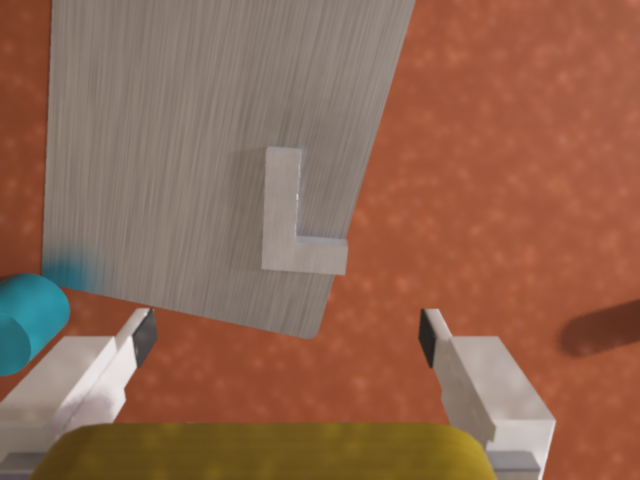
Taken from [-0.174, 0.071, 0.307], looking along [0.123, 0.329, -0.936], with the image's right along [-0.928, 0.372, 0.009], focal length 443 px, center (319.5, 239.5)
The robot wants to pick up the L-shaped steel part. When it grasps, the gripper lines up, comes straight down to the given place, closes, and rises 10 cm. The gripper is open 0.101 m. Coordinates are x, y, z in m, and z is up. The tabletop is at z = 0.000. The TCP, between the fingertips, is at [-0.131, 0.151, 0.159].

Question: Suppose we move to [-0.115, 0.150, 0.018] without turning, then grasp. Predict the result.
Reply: The fingers miss it, and close on air.

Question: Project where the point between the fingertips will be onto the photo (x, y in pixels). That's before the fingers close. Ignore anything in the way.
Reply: [279, 222]

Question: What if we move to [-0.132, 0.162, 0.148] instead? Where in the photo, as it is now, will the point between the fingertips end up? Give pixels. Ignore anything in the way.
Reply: [302, 331]

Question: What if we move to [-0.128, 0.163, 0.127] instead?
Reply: [297, 309]
